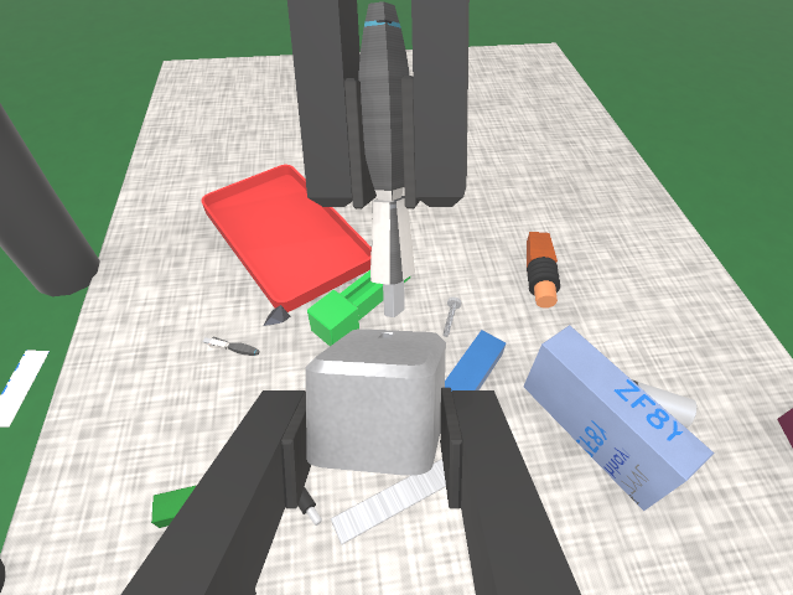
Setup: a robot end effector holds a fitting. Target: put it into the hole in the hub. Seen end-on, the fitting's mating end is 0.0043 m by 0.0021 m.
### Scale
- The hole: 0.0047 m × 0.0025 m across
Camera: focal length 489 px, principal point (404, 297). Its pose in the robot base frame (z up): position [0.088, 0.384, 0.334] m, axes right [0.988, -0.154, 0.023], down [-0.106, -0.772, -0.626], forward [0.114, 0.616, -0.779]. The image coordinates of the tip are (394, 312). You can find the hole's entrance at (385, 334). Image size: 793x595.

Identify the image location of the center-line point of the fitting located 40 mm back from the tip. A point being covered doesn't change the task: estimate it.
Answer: (384, 61)
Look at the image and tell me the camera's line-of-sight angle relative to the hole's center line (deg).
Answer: 78 degrees
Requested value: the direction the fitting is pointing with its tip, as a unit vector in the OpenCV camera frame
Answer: [0.03, 0.93, 0.36]
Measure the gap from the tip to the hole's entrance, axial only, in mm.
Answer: 5.0 mm
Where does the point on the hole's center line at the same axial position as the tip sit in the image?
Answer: (386, 308)
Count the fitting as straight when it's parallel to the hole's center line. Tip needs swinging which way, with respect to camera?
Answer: Toward the camera.
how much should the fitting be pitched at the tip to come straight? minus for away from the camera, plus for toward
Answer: +14°
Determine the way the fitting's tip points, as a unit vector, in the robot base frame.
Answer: [-0.03, -0.50, -0.86]
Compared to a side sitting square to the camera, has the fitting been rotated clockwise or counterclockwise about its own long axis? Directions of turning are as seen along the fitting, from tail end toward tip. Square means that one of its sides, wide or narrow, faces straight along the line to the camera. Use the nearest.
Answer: clockwise
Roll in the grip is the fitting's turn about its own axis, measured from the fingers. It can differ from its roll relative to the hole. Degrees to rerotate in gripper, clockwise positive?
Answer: -18°
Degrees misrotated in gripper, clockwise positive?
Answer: +18°
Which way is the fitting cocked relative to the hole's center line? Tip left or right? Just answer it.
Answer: right
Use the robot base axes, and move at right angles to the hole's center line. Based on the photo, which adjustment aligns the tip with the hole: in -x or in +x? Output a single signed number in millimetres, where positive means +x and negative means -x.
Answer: -1.1
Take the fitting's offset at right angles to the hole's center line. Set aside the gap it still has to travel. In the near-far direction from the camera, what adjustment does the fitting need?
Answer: Move it farther from the camera.
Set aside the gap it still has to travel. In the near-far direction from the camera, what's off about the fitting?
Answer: It's too near the camera.
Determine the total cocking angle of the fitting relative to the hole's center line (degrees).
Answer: 14 degrees
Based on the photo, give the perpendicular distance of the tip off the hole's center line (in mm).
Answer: 4.9 mm
